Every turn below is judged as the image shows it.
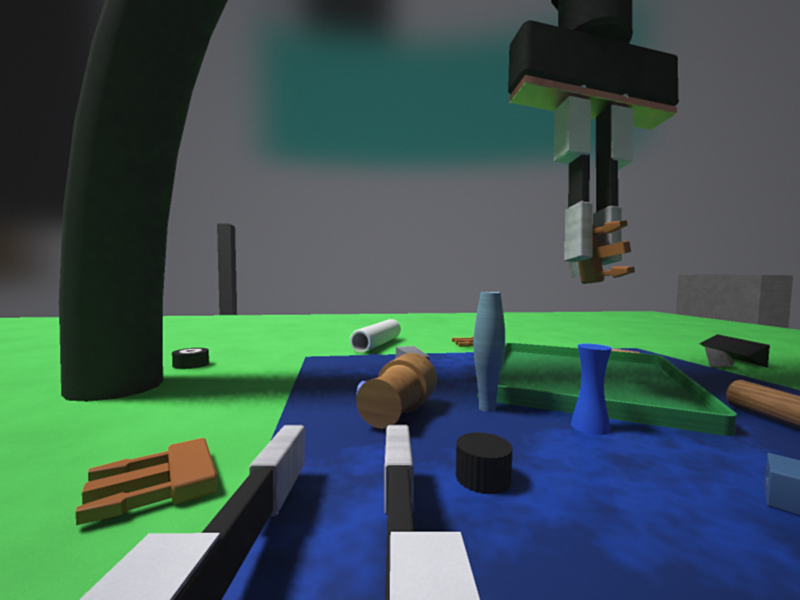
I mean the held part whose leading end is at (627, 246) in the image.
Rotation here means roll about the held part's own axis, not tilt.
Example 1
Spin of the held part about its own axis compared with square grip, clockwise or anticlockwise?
anticlockwise
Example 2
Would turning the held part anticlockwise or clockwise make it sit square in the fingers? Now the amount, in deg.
13.5 degrees clockwise
